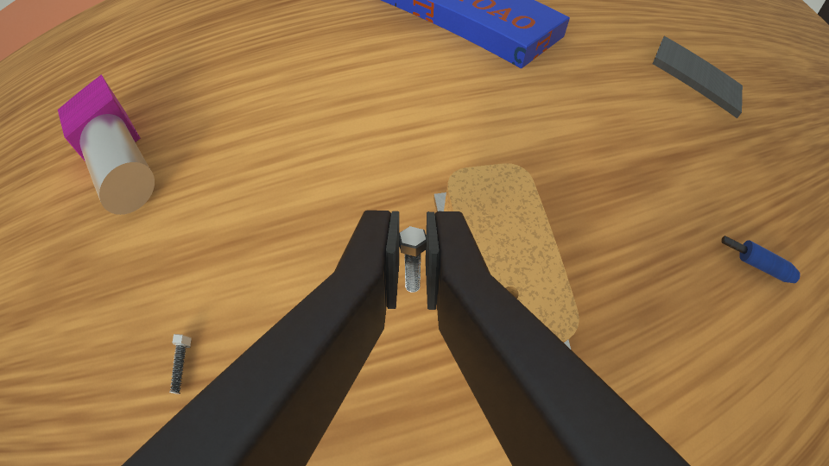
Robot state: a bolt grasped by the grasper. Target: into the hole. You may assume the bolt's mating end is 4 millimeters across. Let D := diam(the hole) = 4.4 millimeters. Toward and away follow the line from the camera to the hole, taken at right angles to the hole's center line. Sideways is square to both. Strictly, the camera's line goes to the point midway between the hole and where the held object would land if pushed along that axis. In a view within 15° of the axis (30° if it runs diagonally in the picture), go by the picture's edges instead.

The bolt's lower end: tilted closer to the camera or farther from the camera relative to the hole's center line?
Closer
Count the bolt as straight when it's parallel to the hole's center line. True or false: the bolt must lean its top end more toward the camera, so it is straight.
True
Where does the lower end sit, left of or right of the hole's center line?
Left
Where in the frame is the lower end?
[412, 286]
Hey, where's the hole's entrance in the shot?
[511, 293]
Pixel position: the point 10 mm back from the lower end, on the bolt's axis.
[412, 262]
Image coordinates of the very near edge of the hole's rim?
[508, 300]
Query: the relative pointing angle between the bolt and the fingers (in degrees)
68
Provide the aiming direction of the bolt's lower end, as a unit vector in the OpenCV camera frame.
[0.00, 0.68, 0.73]
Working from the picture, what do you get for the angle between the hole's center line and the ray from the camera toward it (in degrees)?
24
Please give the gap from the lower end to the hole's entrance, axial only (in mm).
4
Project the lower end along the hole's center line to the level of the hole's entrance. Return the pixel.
[412, 291]
